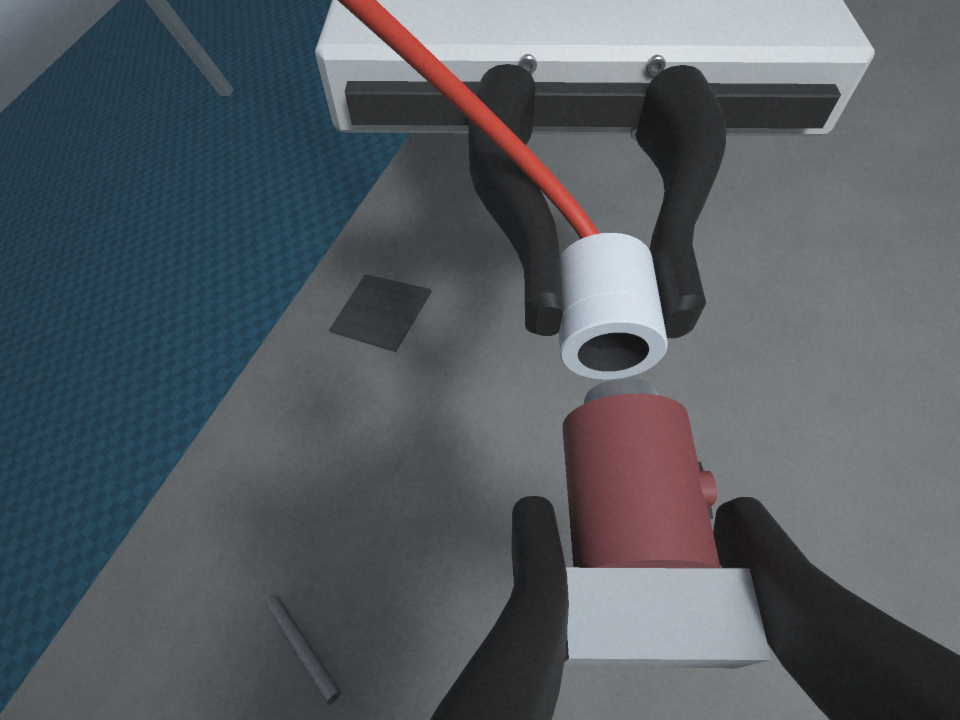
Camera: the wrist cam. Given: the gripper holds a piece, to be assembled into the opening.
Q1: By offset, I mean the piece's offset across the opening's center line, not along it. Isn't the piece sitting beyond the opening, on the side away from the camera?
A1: No
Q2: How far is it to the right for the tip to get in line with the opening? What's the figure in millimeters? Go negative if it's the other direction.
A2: -0.3
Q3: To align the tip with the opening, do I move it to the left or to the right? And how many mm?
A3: 0.3 mm left
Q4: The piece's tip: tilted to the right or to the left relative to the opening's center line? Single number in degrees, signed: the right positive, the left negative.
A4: -1
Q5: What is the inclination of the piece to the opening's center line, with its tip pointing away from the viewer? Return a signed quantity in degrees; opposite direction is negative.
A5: -1
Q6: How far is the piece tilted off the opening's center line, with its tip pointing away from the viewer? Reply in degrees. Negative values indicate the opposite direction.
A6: -1
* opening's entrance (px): (613, 353)
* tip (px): (619, 395)
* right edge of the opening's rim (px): (649, 348)
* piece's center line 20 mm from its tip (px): (634, 496)
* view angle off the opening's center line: 57°
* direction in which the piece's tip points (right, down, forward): [0.01, -0.84, 0.54]
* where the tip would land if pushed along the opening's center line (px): (614, 347)
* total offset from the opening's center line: 1.9 mm
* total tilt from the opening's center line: 1°
